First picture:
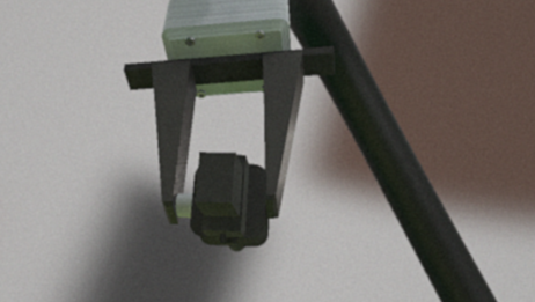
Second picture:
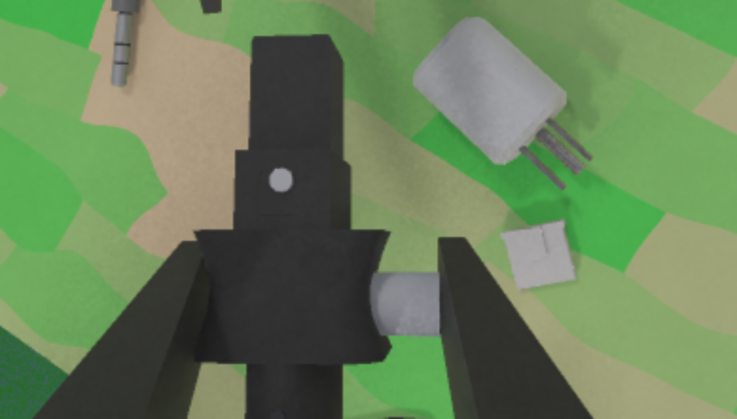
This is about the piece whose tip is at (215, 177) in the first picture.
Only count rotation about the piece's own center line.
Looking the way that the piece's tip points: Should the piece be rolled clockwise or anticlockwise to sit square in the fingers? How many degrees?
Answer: Clockwise, 6 degrees
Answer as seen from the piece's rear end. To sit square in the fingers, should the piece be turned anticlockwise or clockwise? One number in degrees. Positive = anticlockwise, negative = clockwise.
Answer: -6
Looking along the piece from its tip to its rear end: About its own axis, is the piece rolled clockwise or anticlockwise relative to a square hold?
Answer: Clockwise
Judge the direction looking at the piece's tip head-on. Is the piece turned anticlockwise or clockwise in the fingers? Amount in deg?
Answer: Clockwise, 6 degrees
